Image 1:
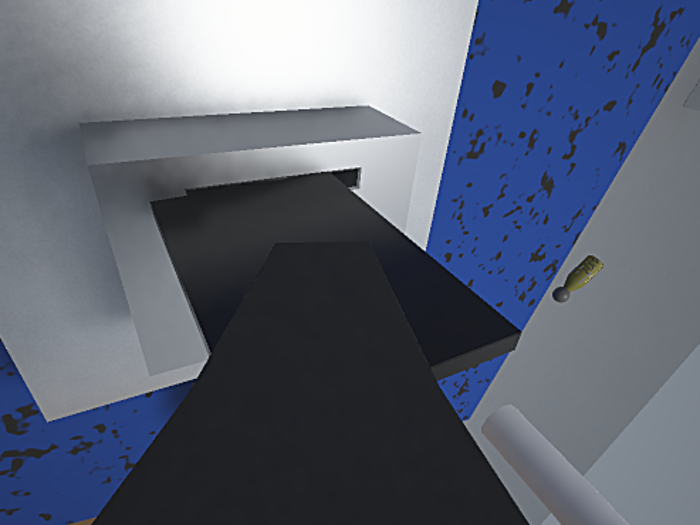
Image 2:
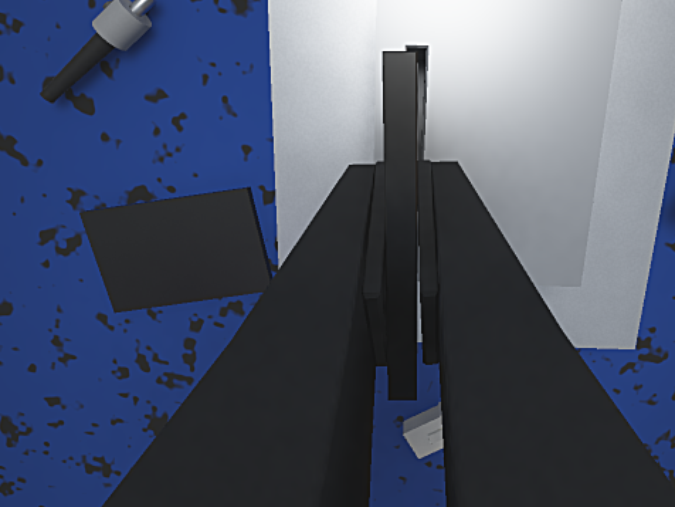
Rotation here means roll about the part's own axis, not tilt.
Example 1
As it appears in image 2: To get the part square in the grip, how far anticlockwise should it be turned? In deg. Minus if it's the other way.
2

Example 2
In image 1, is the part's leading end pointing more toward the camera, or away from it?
Away

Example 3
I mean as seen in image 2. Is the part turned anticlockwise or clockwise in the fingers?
Clockwise
